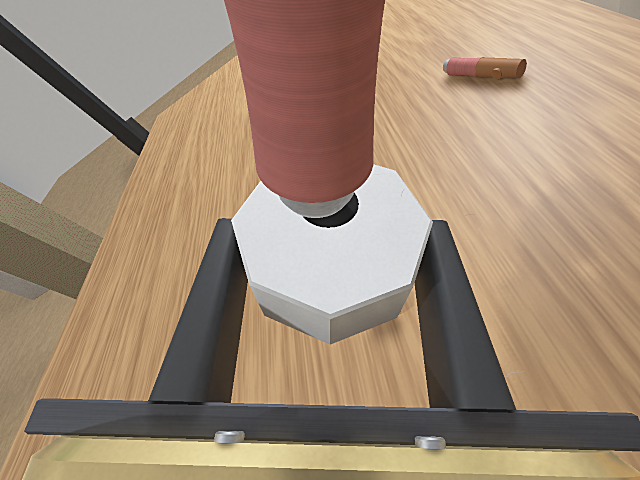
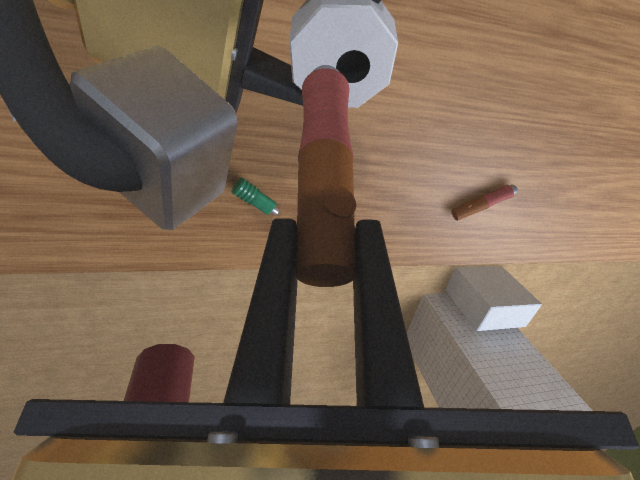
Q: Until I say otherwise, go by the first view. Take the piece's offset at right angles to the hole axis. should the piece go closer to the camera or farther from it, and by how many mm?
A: farther from the camera, 13.5 mm
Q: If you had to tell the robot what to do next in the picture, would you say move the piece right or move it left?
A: I'd say move it right.
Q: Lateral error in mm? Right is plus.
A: -2.4 mm
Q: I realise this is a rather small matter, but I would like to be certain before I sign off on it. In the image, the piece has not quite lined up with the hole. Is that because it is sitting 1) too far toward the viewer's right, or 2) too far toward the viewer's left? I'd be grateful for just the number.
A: 2
